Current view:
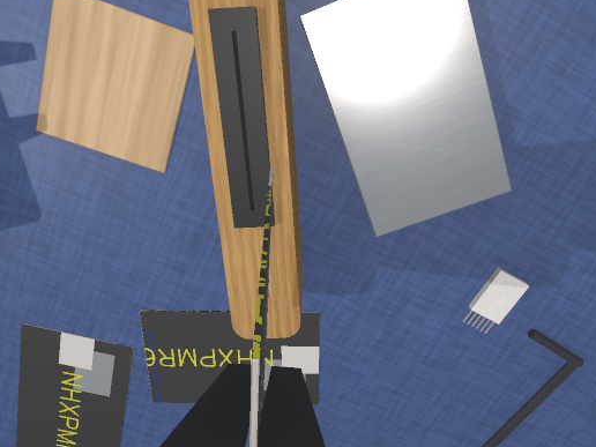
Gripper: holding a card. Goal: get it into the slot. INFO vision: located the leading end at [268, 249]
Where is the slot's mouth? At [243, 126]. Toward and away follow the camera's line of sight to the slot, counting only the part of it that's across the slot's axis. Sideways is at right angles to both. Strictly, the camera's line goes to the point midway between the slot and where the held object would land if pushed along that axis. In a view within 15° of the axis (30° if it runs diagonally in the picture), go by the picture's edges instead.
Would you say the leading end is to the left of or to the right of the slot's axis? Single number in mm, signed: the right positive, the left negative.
+24.6
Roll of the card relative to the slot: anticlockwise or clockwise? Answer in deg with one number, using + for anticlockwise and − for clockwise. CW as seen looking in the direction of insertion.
-7
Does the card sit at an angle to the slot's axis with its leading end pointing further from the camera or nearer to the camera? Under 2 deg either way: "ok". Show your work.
Leading end at [268, 249]
50 mm back along its center line: [262, 349]
If it were straight, that would be at [244, 339]
The difference has a component of 2.0 px further from the camera
At about 4.06 px/mm, that's 2.0 / 4.06 = 0.5 mm
Its tail end leans asin(0.5 / 50) = 1° that way, so its leading end points nearer to the camera
=> ok
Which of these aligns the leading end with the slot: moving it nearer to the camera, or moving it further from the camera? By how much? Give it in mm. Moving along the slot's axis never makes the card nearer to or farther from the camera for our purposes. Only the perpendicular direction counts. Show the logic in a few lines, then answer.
Leading end at [268, 249], slot at [243, 126]
Gap along the axis ≈ 8.4 mm
Pushed straight in, it lands at [271, 239]
Its miss has a component of 87.5 px further from the camera
Scale that way ≈ 2.95 px/mm
Offset = 87.5 / 2.95 = 29.7 mm
=> nearer, 29.7 mm
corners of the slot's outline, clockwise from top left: [231, 34], [236, 34], [254, 207], [250, 207]
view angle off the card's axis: 25 deg
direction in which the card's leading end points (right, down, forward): [-0.07, -0.38, 0.92]
